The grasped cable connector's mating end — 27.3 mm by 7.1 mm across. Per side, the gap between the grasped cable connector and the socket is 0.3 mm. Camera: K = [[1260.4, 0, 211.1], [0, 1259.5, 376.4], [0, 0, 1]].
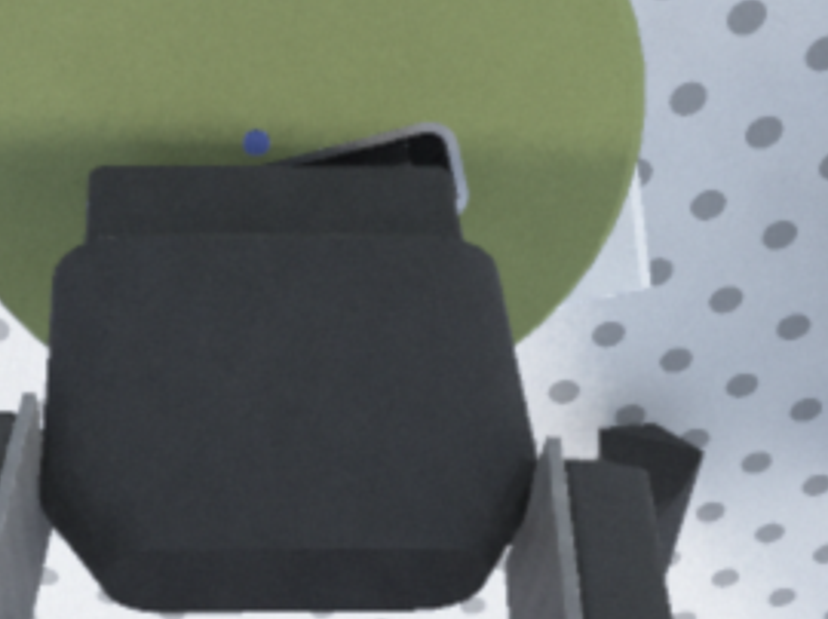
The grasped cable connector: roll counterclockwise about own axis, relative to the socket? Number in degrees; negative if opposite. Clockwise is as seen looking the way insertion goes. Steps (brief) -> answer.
Across its leading end, its midline runs from (89, 197) to (445, 198)
Matched to the socket, that would run from (101, 237) to (446, 156)
So it's rolled about 19° clockwise
Answer: -19

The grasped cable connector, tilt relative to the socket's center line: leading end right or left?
left

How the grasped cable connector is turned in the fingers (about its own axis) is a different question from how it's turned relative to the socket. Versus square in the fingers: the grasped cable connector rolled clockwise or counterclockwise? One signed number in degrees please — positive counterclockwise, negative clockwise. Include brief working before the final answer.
Across its leading end, its midline runs from (89, 197) to (445, 198)
Square in the fingers, that would run from (89, 200) to (446, 195)
So it's rolled about 2° clockwise
Answer: -2

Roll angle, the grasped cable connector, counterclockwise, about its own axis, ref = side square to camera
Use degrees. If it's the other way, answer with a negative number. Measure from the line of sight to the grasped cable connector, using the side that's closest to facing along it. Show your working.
Across its leading end, its midline runs from (89, 197) to (445, 198)
Square to the camera, that would run from (91, 212) to (448, 183)
So it's rolled about 7° clockwise
Answer: -7

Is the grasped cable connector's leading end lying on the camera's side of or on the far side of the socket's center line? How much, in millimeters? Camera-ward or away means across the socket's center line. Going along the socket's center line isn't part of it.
camera's side, 3.1 mm

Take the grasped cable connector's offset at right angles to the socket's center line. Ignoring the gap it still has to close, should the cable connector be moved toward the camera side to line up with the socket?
No

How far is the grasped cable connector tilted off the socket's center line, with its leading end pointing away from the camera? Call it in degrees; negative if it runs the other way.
-16

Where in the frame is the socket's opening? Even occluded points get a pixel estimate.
(279, 213)

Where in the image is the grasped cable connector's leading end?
(268, 197)

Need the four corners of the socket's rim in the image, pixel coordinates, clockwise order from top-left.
(98, 216), (443, 125), (461, 210), (130, 292)

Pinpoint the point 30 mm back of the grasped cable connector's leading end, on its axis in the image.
(293, 544)

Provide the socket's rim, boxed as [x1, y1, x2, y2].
[98, 125, 461, 292]

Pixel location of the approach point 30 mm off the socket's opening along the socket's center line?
(290, 466)

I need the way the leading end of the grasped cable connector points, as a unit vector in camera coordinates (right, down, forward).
[-0.03, -0.80, 0.60]

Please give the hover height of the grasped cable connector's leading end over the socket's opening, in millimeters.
2.9 mm

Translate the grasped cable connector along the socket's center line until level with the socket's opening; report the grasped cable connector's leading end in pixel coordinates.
(267, 179)

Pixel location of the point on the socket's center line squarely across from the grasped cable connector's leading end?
(279, 232)
